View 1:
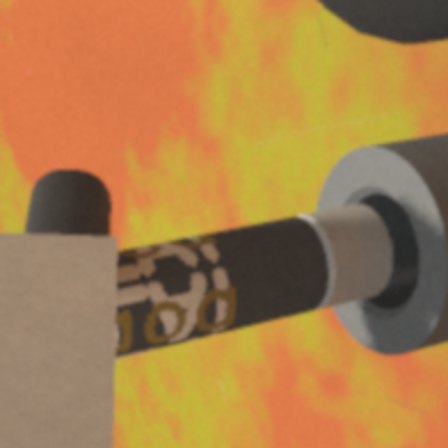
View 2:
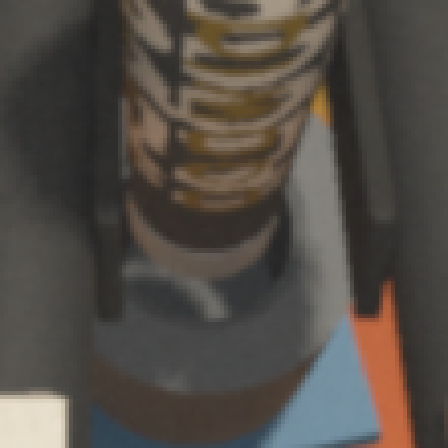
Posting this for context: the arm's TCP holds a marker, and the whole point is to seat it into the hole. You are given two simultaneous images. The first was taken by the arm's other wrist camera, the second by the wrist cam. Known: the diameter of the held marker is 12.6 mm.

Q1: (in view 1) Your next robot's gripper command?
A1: It's lined up and straight, so slide it straight in.
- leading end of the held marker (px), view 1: (368, 249)
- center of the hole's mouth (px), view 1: (374, 253)
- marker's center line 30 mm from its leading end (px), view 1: (170, 293)
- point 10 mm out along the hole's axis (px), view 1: (312, 267)
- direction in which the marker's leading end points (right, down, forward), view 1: [0.90, -0.24, 0.36]
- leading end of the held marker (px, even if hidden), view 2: (202, 208)
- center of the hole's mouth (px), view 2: (202, 223)
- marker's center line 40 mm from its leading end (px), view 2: (224, 50)
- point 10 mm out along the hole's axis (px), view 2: (207, 193)
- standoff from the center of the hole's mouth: 0 mm
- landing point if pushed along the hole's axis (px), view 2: (202, 209)
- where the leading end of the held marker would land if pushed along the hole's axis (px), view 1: (369, 249)
